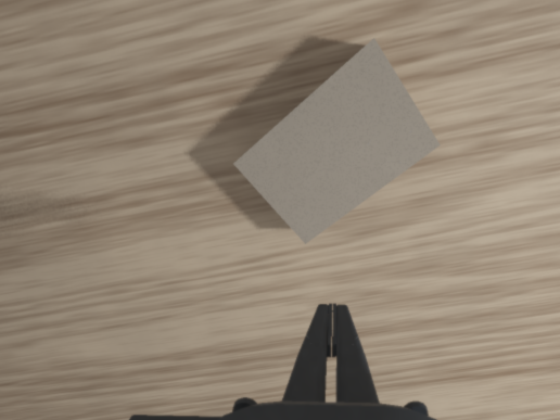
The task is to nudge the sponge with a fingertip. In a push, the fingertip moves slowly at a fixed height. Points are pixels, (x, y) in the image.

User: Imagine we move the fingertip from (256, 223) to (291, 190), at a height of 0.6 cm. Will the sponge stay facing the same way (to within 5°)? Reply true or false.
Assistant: true
